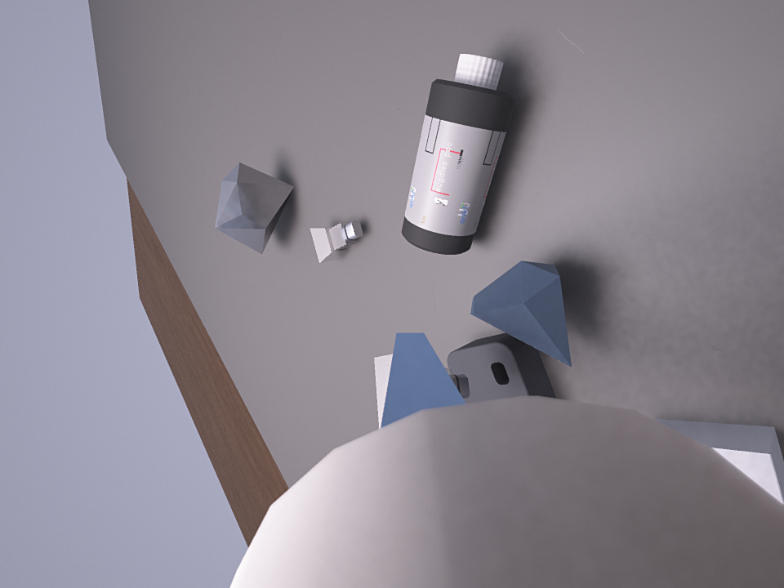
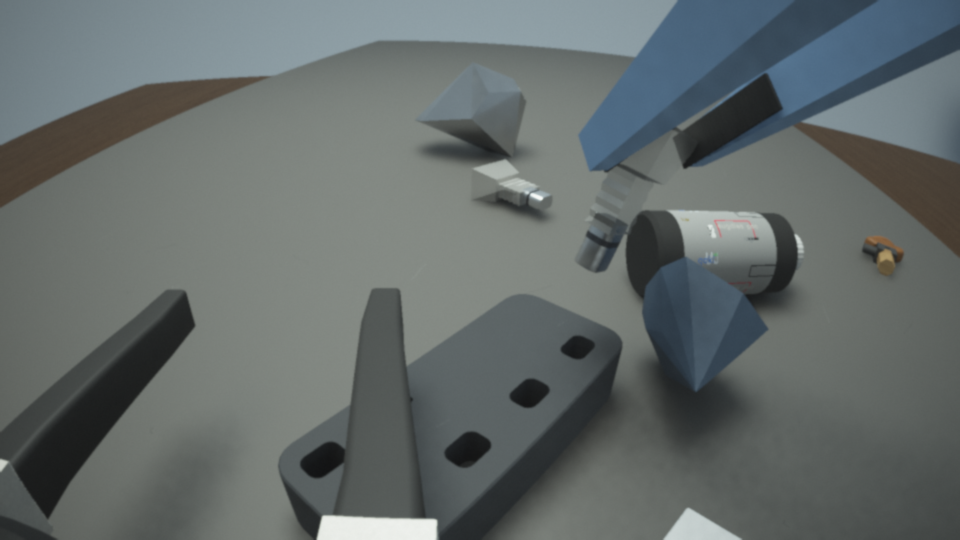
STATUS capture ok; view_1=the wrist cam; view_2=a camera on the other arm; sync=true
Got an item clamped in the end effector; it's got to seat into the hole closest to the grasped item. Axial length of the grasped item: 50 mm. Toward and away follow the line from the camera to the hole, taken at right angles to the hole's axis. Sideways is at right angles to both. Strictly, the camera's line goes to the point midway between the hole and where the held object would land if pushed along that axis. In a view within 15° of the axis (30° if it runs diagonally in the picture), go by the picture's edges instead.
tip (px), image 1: [461, 386]
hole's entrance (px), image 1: [499, 373]
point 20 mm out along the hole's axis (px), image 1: [479, 387]
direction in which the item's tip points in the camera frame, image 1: [0.69, 0.14, 0.71]
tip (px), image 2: [590, 265]
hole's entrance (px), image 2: [577, 347]
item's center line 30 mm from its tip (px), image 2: [630, 180]
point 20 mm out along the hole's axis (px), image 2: [586, 298]
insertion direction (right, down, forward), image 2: [-0.04, 0.86, 0.51]
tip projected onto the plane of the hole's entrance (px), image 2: [577, 338]
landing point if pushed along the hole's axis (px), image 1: [493, 367]

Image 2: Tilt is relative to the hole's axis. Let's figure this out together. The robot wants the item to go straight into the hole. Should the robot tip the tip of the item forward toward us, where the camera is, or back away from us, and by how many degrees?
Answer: Back away from us, 13 degrees.

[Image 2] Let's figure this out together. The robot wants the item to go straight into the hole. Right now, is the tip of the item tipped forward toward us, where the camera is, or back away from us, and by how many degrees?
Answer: Forward toward us, 13 degrees.

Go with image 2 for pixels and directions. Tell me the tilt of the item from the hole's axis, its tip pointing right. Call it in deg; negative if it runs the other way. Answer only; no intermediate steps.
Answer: -16

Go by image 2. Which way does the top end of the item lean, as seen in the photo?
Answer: Right

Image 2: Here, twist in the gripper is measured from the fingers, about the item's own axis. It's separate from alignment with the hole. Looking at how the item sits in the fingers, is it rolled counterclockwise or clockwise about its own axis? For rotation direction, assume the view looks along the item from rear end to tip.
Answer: counterclockwise

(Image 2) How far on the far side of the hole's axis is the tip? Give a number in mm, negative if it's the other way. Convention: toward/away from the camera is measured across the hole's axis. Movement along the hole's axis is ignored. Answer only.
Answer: 5
